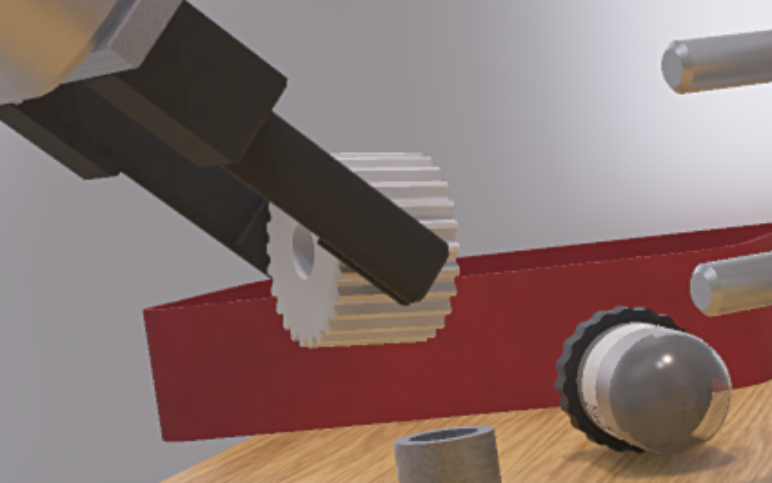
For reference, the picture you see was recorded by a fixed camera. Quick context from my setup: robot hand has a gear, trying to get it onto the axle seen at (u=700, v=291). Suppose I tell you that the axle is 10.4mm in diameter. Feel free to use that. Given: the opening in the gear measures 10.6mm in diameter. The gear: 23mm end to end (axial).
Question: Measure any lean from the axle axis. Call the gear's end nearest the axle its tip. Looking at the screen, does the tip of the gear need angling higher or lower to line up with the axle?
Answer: Higher

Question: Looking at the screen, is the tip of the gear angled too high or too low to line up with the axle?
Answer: Too low

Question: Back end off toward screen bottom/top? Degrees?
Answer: Toward screen top, 6.5°

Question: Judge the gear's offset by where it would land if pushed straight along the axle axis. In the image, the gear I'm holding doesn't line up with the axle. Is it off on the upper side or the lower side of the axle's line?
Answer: upper

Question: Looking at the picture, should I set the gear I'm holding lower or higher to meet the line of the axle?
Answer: lower

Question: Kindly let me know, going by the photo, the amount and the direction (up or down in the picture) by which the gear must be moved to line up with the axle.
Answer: Down, 17.3 mm

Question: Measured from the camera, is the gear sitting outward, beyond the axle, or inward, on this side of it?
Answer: Outward
